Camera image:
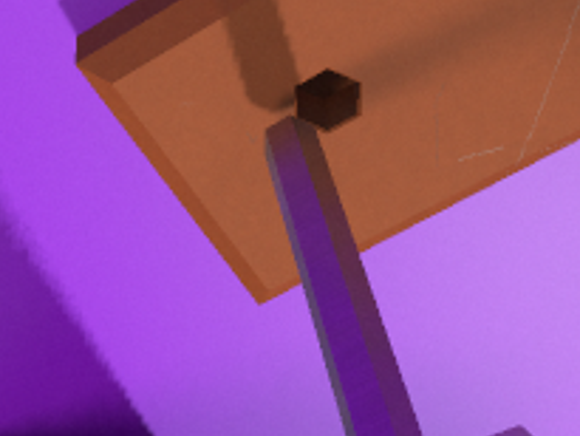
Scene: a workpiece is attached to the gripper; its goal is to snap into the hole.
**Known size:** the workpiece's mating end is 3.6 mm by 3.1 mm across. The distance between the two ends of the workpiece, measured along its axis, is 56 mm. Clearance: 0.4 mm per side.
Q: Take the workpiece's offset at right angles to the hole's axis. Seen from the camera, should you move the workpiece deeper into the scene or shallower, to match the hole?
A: Shallower
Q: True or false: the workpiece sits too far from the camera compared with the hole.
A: True
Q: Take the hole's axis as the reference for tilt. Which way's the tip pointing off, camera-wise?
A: Away from the camera.
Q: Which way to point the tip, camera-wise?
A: Toward the camera.
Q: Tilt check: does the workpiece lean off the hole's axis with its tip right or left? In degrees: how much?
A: left, 5°
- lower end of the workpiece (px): (289, 139)
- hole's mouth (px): (327, 101)
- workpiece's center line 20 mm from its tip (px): (337, 291)
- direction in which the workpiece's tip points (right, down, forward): [0.05, -0.53, 0.85]
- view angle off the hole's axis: 29°
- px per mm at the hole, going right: 16.1
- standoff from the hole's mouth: 2.8 mm
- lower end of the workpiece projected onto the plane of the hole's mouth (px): (287, 117)
